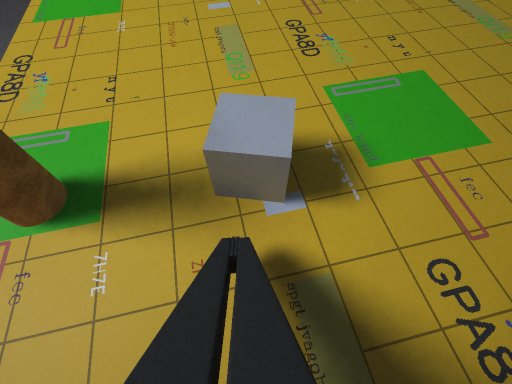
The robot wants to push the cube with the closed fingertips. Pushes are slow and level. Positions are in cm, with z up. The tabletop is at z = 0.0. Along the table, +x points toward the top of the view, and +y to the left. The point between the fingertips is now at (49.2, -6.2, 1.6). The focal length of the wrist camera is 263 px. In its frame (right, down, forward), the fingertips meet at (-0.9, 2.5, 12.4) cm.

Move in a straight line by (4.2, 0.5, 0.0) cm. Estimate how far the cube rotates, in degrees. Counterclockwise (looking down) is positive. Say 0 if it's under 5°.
-10
